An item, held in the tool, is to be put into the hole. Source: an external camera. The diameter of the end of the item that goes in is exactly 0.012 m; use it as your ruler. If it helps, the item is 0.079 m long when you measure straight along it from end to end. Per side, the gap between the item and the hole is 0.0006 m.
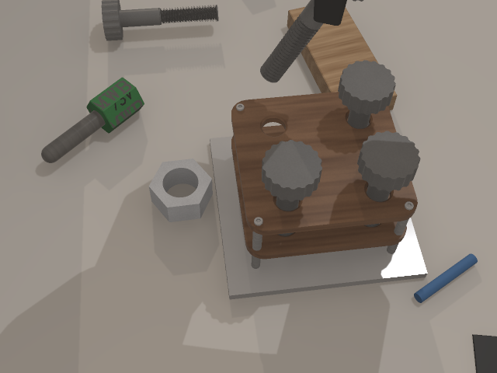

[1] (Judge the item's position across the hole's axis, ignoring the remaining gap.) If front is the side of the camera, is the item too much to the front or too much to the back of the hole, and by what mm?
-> Too much to the back, 8.9 mm.

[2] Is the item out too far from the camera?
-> Yes

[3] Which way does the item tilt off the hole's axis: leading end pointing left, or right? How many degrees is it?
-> Left, 26°

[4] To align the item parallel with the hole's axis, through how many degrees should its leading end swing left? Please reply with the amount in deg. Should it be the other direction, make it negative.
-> -26

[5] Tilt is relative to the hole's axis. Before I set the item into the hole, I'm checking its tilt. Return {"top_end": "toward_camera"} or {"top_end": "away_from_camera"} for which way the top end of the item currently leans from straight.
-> {"top_end": "away_from_camera"}
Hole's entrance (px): (273,126)
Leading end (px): (269,74)
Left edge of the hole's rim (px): (261,125)
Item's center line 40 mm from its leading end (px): (310,21)
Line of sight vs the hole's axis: 38°
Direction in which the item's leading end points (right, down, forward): [-0.47, 0.53, 0.71]
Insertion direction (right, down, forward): [-0.02, 0.55, 0.84]
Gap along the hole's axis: 31.4 mm
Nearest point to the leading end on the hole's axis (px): (276,88)
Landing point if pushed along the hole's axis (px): (266,113)
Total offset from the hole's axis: 9.9 mm
